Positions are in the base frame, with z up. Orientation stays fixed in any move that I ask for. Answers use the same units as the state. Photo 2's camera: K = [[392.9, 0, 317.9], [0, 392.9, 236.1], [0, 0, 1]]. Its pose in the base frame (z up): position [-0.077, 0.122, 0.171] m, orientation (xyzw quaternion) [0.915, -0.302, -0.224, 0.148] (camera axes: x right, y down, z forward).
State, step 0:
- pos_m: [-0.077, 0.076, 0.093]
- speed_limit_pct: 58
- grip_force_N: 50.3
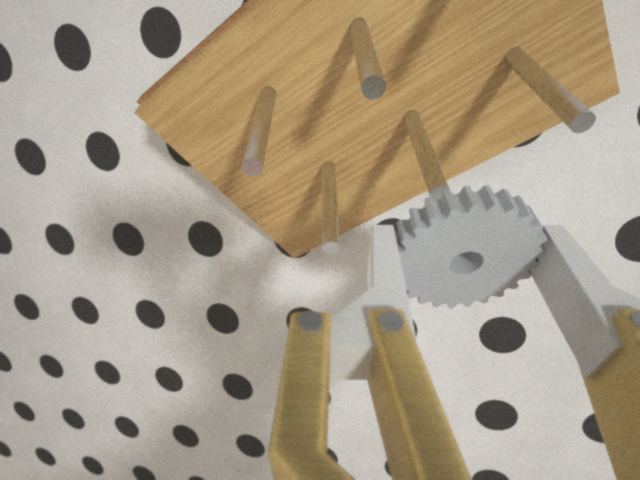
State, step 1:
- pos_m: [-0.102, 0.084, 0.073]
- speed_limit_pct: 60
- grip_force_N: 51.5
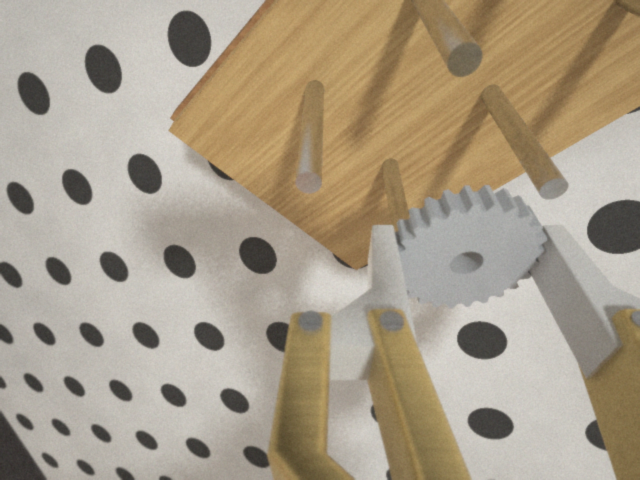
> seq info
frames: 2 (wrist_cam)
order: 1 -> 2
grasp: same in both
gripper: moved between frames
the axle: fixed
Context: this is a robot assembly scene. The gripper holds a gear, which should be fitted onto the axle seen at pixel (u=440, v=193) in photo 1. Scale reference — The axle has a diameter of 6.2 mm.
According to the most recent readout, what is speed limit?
60%
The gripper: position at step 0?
[-0.077, 0.076, 0.093]
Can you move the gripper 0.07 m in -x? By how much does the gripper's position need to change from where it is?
[-0.070, 0.000, 0.000]
